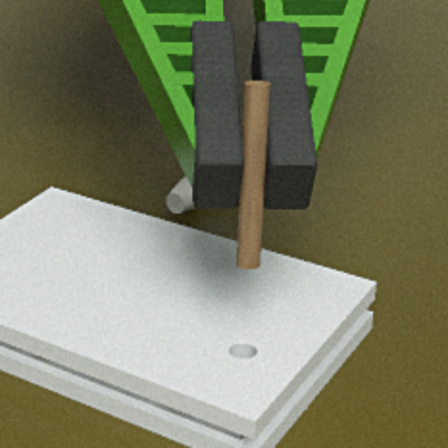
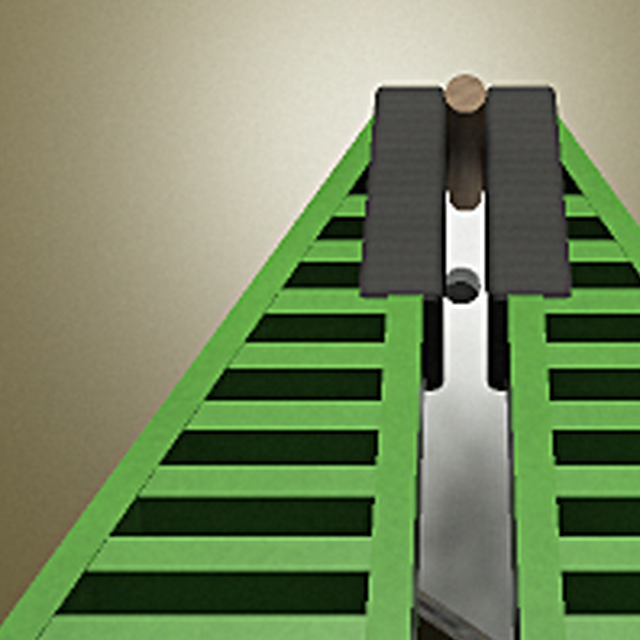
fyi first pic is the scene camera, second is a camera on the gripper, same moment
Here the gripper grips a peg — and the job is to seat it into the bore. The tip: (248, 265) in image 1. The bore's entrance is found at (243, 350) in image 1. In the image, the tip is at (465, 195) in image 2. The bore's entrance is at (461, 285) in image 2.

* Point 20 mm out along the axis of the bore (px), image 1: (246, 253)
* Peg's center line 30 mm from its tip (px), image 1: (257, 90)
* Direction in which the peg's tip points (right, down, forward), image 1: [-0.01, 0.95, 0.32]
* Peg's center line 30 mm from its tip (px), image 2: (465, 97)
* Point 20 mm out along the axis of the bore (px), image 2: (466, 209)
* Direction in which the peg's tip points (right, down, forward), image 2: [0.00, 0.40, 0.92]
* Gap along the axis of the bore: 19.1 mm
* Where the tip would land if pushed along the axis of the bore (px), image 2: (460, 269)
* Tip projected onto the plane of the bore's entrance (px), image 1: (244, 357)
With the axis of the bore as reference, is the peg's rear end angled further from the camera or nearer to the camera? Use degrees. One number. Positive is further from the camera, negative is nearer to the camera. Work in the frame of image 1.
10
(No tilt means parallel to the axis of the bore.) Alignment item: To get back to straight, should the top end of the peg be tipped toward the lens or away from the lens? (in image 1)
The top end should be tipped 10° toward the lens.
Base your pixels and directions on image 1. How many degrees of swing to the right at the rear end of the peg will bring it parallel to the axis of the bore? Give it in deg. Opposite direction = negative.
-1
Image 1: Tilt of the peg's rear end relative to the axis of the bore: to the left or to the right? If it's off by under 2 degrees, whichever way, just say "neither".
neither
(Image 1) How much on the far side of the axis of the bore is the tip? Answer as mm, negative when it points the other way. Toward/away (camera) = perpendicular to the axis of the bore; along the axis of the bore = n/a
-2.3
